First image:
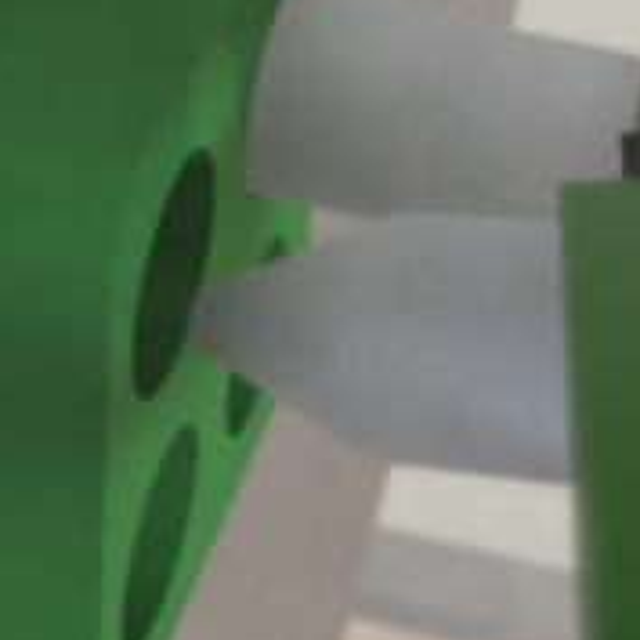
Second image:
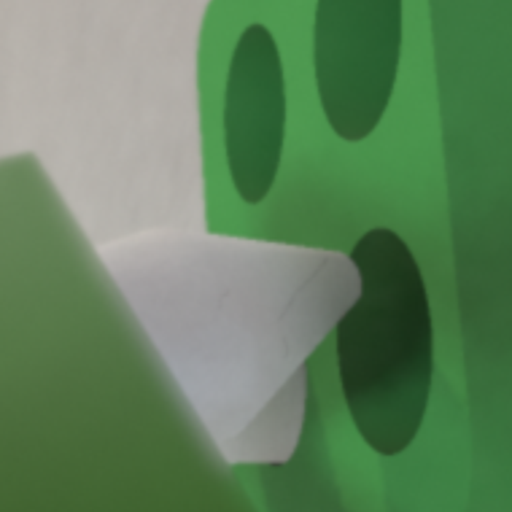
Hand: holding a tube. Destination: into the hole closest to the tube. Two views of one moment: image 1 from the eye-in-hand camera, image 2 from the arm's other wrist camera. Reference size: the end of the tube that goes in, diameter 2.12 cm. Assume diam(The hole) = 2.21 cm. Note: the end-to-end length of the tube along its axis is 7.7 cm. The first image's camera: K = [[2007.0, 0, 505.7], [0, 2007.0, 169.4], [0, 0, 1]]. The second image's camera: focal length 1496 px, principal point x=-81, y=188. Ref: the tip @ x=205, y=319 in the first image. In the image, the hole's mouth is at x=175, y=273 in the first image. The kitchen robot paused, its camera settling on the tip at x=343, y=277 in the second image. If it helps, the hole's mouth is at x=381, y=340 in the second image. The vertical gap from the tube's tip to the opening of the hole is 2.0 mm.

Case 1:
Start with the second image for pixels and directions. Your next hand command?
Swing the tube's rear end 17 deg up in the image and 15 deg away from the camera, pivoting on its tip. Move the tube 6.2 mm down in the image and 3.9 mm towards the camera. Then push it straight in.
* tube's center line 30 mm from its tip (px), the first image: x=516, y=348
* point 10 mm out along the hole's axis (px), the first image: x=289, y=299
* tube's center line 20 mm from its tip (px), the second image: x=178, y=336
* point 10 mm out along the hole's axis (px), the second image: x=282, y=341
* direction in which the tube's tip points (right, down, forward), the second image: [0.89, -0.26, 0.37]
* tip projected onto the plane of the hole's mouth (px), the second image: x=363, y=277
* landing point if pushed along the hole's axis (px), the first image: x=183, y=314
